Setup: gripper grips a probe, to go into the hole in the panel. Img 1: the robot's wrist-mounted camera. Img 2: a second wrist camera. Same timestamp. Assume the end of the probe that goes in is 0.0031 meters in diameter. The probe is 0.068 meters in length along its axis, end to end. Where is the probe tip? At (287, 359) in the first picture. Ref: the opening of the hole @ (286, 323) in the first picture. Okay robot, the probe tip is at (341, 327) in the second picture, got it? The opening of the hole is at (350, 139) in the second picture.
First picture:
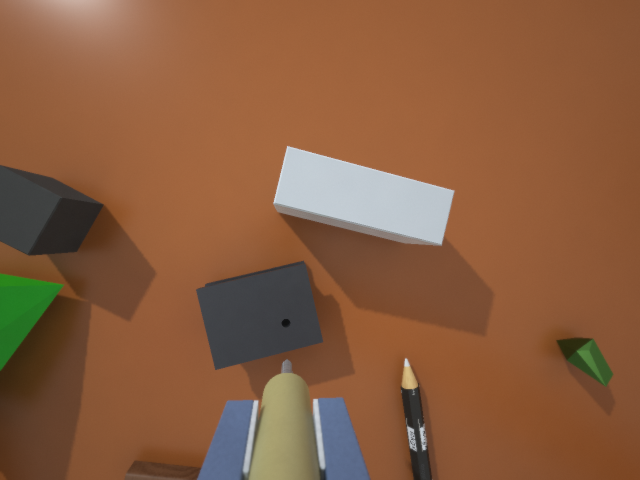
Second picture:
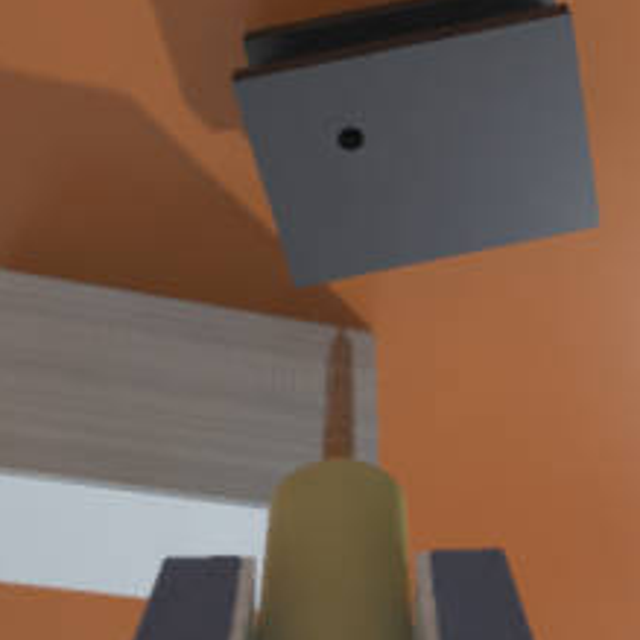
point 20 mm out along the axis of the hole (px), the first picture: (285, 337)
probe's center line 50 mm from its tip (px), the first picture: (284, 474)
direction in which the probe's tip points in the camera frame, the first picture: [-0.10, -0.01, 1.00]
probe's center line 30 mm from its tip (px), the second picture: (336, 580)
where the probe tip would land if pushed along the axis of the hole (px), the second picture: (345, 137)
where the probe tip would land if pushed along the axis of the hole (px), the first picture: (287, 323)
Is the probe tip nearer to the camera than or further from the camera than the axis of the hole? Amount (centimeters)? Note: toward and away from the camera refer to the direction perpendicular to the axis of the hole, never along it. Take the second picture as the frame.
0.0 cm
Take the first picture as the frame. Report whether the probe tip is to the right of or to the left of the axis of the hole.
right
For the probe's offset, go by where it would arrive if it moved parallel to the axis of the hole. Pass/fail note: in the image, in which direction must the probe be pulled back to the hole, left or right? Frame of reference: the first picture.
Left
